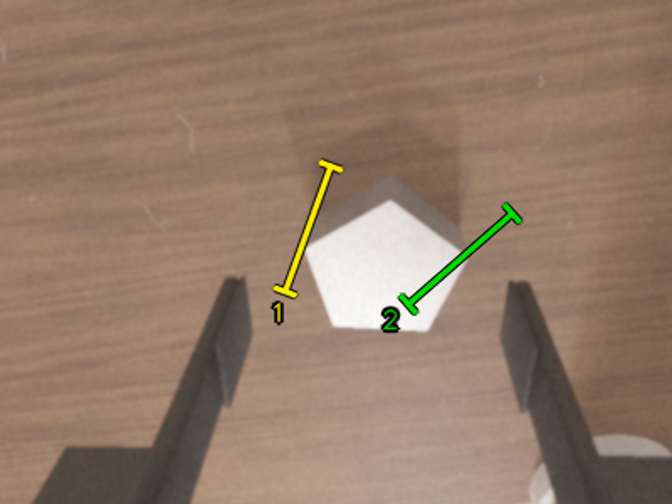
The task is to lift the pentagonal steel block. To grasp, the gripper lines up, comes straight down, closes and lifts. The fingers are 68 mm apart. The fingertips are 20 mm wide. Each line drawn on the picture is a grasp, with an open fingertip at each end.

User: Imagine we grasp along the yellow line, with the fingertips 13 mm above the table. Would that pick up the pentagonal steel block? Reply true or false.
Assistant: false
